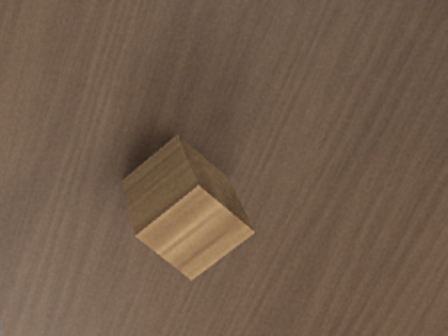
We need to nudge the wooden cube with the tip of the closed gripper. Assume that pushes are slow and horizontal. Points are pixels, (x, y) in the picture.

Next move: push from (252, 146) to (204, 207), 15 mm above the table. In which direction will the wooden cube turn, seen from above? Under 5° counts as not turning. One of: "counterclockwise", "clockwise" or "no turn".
clockwise
